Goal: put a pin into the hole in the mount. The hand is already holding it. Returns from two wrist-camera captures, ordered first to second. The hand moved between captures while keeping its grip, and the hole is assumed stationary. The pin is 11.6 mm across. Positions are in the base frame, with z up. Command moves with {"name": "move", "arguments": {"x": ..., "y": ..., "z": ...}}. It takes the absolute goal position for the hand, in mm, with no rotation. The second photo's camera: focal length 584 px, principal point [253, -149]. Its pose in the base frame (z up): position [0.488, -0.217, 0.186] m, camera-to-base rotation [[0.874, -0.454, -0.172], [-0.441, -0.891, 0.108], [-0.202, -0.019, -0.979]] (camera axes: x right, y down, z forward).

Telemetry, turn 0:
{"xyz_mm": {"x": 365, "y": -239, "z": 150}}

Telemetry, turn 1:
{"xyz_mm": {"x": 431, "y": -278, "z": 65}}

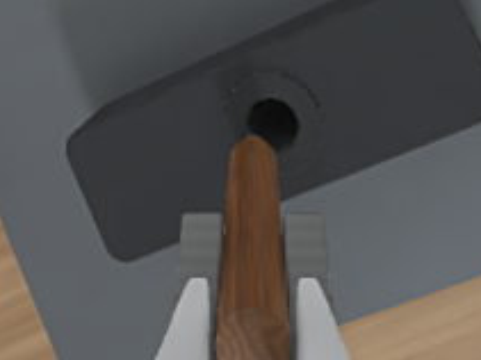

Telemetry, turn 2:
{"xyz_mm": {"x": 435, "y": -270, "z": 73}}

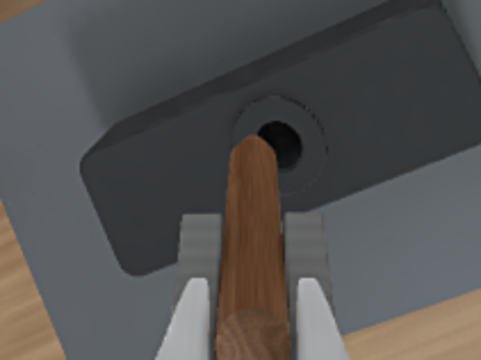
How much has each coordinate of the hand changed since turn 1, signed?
{"x": 4, "y": 8, "z": 8}
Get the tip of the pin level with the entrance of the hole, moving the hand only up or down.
{"name": "move", "arguments": {"x": 435, "y": -270, "z": 64}}
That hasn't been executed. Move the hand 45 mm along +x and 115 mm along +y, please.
{"name": "move", "arguments": {"x": 480, "y": -155, "z": 73}}
